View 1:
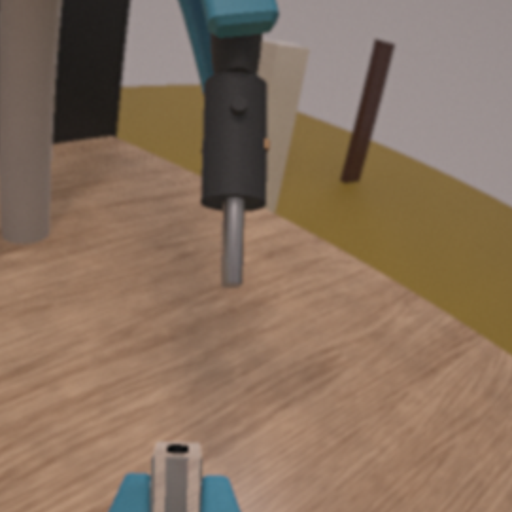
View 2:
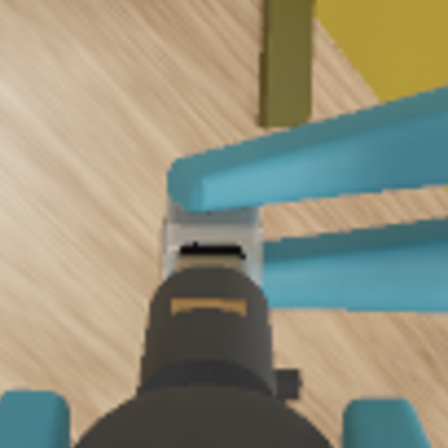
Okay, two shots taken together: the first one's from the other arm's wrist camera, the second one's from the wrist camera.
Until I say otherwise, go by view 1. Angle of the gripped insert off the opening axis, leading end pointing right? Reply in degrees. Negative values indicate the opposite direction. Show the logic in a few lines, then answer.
Leading end at (231, 285)
30 mm back along its center line: (235, 114)
If it were straight, that would be at (235, 114)
The difference has a component of 0.0 px right
At about 5.85 px/mm, that's 0.0 / 5.85 = 0.0 mm
Its tail end leans asin(0.0 / 30) = 0° that way
Final answer: 0
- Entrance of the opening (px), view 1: (177, 448)
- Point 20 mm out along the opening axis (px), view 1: (181, 326)
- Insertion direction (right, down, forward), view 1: [-0.03, 1.00, 0.07]
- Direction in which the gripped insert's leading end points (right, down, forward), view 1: [-0.03, 1.00, 0.08]
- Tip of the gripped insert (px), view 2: (210, 269)
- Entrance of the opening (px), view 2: (211, 256)
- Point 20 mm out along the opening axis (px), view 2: (209, 315)
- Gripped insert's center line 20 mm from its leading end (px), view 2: (208, 344)
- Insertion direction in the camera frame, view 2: [-0.01, -0.26, 0.97]
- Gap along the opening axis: 27.0 mm
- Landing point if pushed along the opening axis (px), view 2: (213, 197)
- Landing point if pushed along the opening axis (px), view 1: (225, 450)
